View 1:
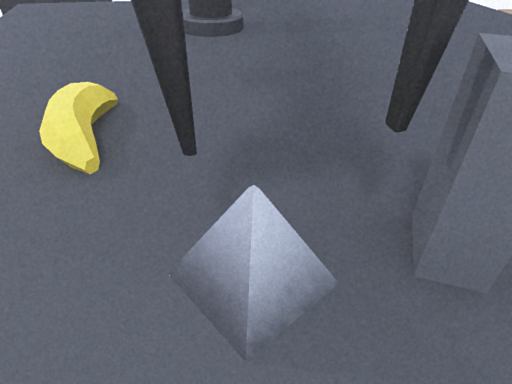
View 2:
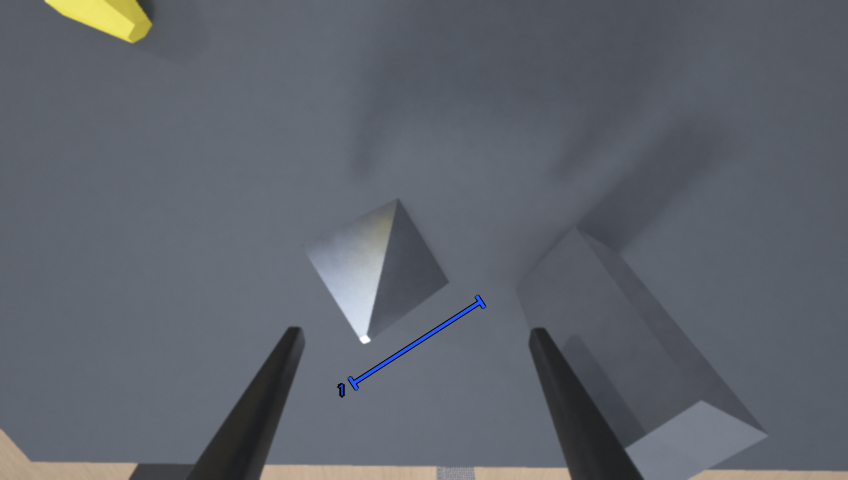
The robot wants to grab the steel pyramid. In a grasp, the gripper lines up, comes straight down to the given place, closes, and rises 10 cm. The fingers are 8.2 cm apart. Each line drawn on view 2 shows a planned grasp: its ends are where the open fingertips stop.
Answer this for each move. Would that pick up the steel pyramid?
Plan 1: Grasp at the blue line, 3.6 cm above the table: No.
